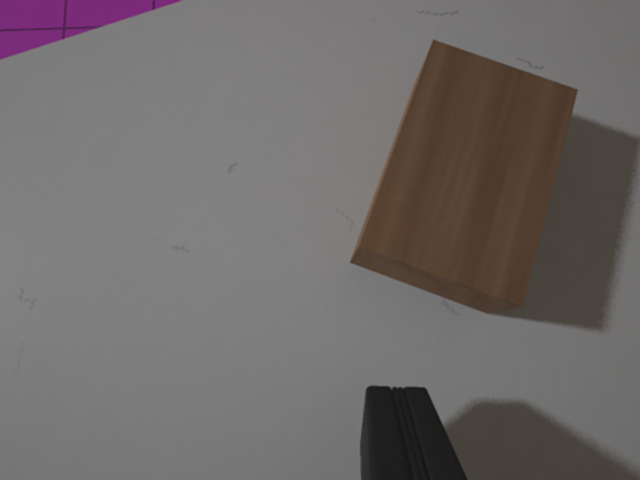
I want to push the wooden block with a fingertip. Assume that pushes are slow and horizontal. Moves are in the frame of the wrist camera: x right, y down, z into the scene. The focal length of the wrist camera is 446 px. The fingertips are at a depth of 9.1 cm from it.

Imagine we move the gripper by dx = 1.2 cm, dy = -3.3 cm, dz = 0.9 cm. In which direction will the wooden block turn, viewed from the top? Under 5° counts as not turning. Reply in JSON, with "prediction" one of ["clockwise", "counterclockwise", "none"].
{"prediction": "none"}

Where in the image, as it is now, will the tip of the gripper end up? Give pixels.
(441, 256)

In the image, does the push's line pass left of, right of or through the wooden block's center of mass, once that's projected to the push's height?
Through it

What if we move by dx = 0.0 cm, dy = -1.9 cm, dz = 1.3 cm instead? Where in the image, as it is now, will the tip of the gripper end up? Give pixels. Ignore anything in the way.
(383, 316)

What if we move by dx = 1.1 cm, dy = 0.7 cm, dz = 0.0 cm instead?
(444, 452)

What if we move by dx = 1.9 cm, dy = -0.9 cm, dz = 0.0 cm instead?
(486, 376)

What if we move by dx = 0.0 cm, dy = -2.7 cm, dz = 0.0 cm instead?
(392, 287)
